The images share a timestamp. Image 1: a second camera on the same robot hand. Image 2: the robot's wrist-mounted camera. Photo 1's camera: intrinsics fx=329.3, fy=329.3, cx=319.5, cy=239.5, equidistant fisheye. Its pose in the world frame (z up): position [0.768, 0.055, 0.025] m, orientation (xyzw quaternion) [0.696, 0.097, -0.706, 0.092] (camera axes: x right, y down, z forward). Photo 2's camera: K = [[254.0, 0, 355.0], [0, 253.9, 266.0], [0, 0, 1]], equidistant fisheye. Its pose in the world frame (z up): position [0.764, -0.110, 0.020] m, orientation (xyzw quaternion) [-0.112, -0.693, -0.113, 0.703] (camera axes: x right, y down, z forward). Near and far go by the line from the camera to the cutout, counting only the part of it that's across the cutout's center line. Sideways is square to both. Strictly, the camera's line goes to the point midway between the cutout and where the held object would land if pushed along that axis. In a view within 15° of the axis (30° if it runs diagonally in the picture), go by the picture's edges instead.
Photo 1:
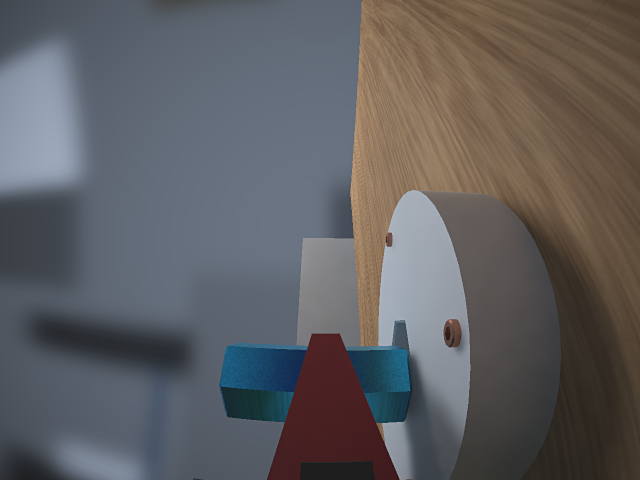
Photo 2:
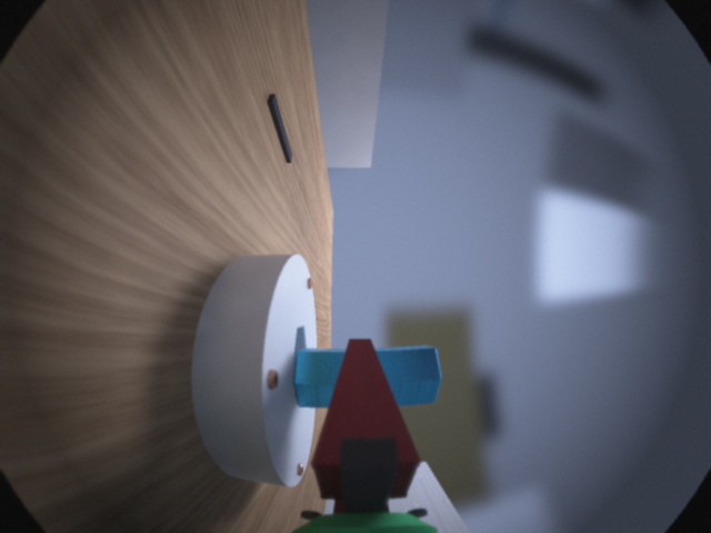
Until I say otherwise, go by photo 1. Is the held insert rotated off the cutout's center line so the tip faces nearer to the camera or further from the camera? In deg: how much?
1° nearer
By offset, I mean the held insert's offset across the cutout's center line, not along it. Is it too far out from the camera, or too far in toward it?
Too far in toward the camera, 12.3 mm.
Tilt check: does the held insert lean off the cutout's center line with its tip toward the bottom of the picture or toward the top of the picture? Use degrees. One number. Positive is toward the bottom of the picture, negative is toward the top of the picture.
0
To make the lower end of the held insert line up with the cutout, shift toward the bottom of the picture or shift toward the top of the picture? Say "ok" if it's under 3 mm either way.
Up
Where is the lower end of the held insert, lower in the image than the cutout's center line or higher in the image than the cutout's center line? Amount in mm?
9.2 mm lower
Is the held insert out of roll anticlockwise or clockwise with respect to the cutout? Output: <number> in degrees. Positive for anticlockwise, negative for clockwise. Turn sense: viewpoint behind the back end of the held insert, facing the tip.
-1
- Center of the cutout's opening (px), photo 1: [399, 359]
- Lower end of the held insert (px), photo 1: [402, 382]
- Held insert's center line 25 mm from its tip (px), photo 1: [335, 383]
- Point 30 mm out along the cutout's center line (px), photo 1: [326, 360]
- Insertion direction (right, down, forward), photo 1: [1.00, 0.01, -0.01]
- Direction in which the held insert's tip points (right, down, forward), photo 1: [1.00, 0.01, -0.03]
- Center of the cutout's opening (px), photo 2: [301, 356]
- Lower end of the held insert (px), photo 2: [299, 376]
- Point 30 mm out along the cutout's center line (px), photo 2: [358, 357]
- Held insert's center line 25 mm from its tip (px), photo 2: [351, 377]
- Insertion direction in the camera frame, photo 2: [-1.00, 0.00, -0.02]
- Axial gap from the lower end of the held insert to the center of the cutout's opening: 1.8 mm
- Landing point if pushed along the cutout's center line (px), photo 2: [296, 376]
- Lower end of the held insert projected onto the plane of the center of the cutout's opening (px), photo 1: [407, 381]
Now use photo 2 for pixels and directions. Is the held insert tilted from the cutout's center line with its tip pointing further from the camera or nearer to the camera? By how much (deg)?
1° nearer
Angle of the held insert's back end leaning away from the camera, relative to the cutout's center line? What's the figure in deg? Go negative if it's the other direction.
1
